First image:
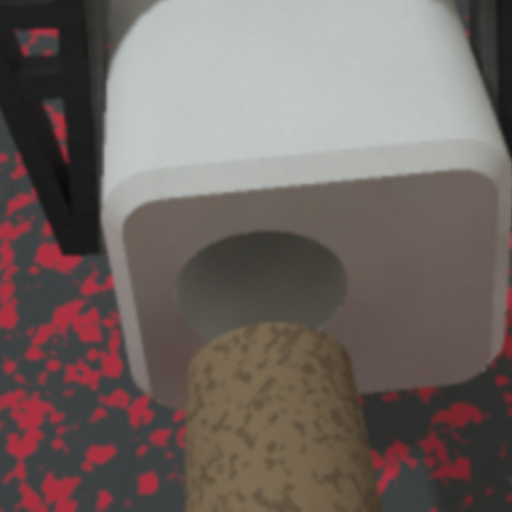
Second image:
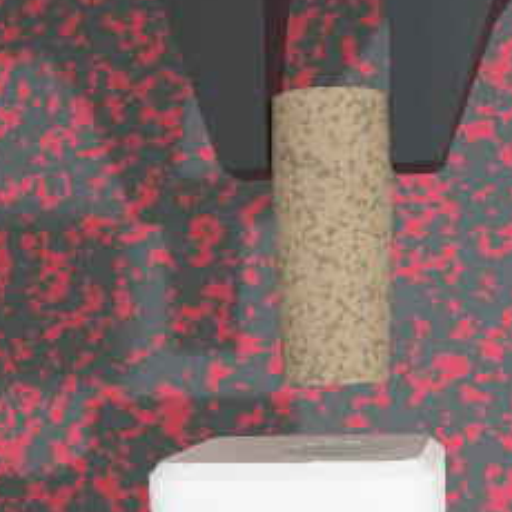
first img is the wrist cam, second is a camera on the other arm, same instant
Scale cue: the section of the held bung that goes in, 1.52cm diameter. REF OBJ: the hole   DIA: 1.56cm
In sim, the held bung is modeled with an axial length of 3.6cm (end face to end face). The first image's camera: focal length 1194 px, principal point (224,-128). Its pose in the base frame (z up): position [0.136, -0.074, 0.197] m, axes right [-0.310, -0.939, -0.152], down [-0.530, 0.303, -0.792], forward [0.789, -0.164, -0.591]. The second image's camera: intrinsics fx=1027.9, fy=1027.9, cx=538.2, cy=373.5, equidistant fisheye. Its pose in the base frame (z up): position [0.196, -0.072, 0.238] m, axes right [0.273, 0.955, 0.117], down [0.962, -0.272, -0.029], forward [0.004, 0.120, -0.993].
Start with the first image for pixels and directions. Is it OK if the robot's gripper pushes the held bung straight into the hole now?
Yes. It's lined up and straight, so slide it straight in.
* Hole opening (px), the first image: (261,291)
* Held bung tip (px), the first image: (269,377)
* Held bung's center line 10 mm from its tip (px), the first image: (281,495)
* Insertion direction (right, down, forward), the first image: [-0.06, -0.52, 0.85]
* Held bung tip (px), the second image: (336,381)
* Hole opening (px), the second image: (338,448)
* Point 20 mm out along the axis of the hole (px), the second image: (334,292)
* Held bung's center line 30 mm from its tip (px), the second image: (332,147)
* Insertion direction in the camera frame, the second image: [0.02, 1.00, 0.06]
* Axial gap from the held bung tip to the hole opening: 9 mm
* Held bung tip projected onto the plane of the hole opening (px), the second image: (338,448)
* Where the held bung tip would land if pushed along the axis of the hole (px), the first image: (261,290)
